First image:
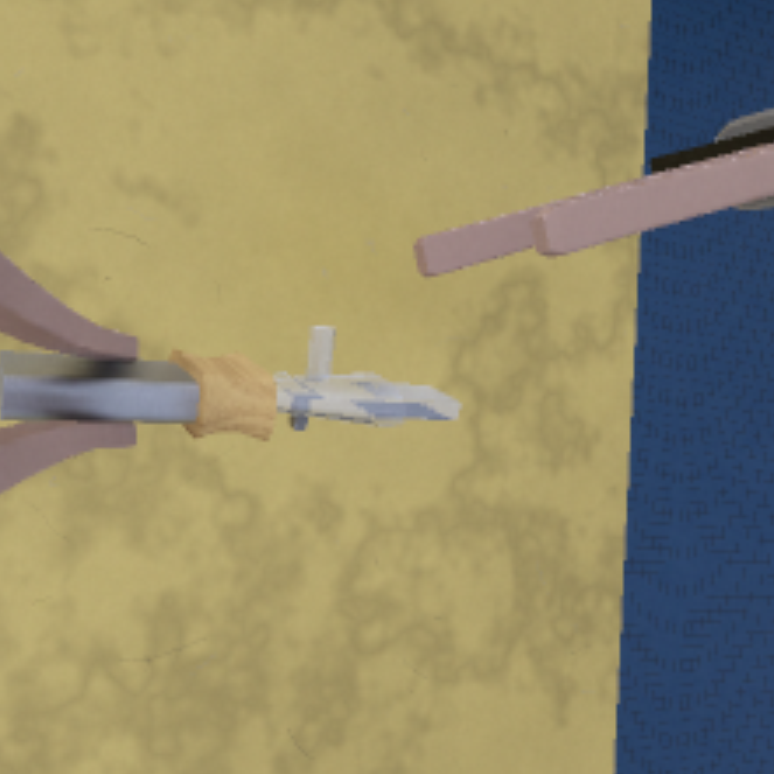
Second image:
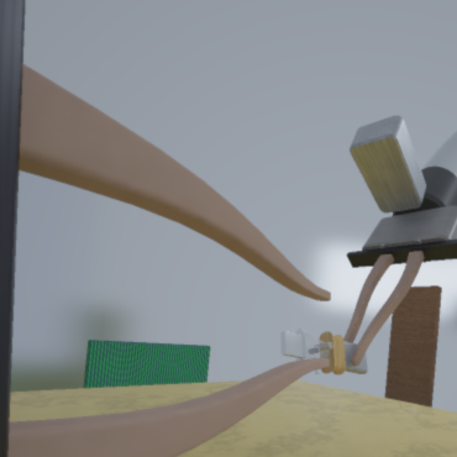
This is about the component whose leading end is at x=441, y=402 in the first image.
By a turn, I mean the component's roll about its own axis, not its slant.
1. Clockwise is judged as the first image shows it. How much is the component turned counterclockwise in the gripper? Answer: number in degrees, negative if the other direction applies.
-15

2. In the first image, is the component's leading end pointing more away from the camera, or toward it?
Away

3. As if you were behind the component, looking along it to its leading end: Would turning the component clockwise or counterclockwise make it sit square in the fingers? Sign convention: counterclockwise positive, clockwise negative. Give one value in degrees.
15

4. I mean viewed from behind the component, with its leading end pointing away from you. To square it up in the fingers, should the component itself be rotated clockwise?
No
